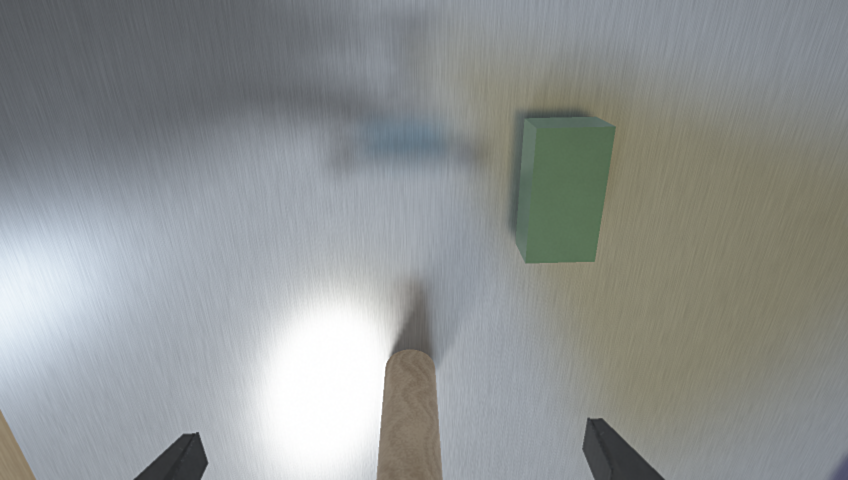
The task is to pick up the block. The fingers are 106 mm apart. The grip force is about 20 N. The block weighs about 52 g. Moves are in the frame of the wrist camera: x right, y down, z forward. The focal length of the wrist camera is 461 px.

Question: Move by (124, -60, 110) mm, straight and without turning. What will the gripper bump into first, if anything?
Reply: The block
